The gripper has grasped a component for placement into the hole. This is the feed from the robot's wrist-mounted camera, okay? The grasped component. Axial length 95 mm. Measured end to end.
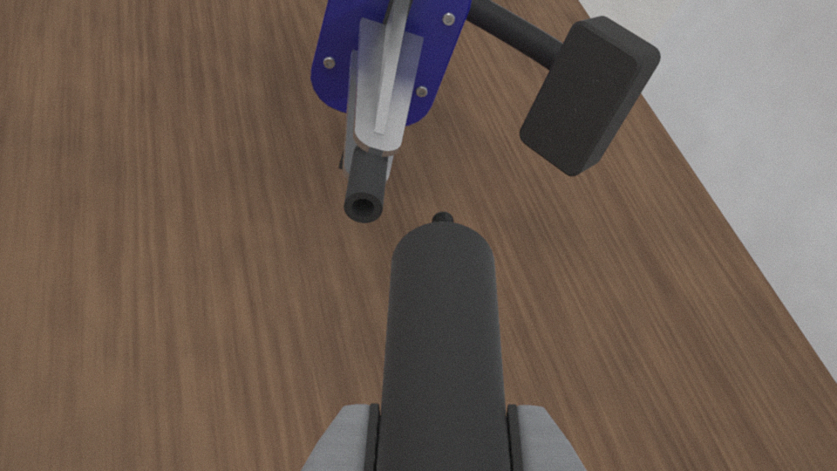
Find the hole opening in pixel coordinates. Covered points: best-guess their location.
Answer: (363, 208)

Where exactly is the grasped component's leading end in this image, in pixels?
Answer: (442, 220)

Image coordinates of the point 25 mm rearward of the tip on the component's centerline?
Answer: (442, 272)

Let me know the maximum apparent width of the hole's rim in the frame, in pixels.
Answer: 24 px

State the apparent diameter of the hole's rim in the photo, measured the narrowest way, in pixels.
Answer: 18 px

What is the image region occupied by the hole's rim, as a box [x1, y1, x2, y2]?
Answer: [351, 198, 374, 217]

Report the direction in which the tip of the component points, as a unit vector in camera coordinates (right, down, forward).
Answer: [0.03, -0.51, 0.86]

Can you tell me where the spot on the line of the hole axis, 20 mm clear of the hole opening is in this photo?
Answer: (356, 255)

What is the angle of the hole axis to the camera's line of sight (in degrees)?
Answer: 38 deg

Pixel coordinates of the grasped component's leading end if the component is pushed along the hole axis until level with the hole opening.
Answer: (442, 196)

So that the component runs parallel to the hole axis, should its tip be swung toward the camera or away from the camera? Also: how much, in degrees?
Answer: toward, 9 deg

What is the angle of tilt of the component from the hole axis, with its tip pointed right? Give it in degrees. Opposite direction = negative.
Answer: 1

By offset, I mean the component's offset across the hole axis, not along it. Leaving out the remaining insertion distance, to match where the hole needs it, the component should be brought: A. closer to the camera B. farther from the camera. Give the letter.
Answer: B

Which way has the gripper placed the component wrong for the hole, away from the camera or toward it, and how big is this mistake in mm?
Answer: Toward the camera, 6.0 mm.
